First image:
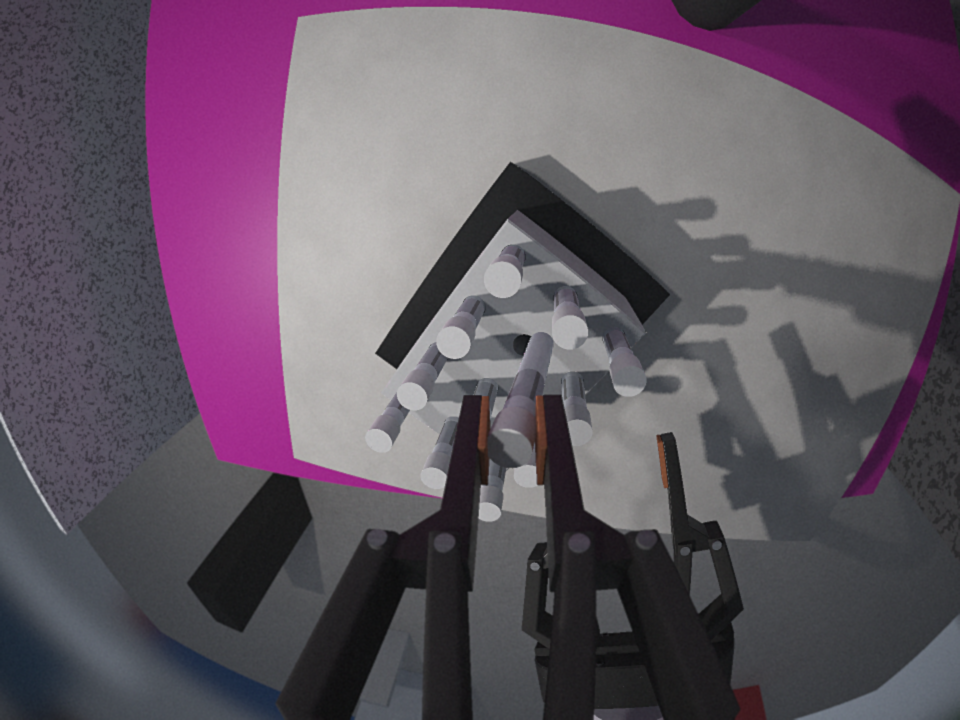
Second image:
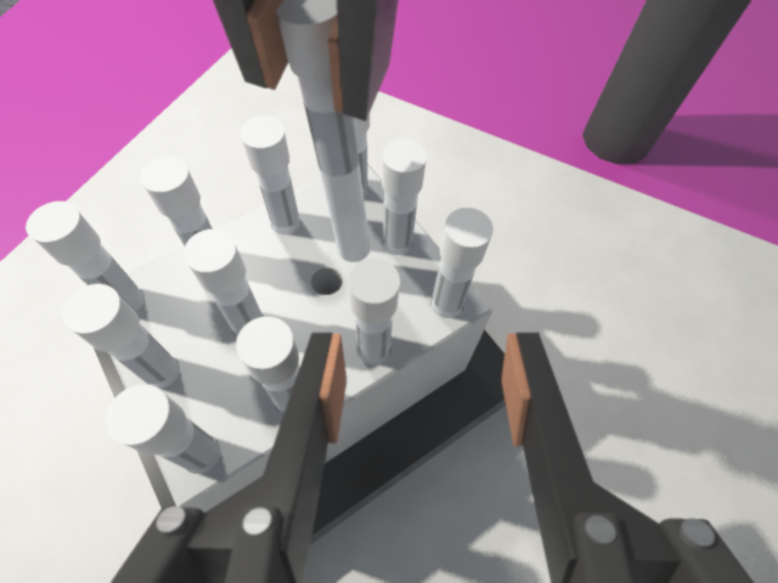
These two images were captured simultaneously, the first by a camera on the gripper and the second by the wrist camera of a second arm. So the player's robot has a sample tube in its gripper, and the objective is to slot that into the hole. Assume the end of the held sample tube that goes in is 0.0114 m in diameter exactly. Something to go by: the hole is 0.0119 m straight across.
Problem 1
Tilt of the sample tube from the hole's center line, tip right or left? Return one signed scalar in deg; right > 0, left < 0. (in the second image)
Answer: +4.0
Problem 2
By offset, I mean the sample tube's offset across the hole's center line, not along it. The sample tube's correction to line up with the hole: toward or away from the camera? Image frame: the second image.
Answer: Toward
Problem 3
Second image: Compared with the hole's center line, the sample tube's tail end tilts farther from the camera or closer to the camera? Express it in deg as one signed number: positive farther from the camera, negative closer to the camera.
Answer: +3.2
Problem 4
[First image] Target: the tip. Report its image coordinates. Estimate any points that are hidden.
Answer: (541, 342)
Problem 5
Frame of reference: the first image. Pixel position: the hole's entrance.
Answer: (524, 345)
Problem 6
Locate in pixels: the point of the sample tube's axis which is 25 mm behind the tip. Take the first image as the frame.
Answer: (535, 364)
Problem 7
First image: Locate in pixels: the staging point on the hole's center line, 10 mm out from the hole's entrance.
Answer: (523, 353)
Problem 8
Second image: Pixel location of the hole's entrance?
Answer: (326, 281)
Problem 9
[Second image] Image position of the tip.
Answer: (354, 250)
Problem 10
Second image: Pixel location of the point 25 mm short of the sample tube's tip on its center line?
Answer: (345, 202)
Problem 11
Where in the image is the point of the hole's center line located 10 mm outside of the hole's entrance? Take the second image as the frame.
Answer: (324, 267)
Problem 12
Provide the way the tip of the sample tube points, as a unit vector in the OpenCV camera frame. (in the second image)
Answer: [0.05, 0.52, 0.85]
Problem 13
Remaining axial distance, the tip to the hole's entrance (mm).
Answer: 14.4 mm
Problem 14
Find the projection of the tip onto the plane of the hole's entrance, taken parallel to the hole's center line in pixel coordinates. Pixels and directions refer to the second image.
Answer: (355, 271)
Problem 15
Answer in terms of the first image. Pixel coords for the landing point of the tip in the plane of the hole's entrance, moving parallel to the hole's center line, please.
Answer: (542, 331)
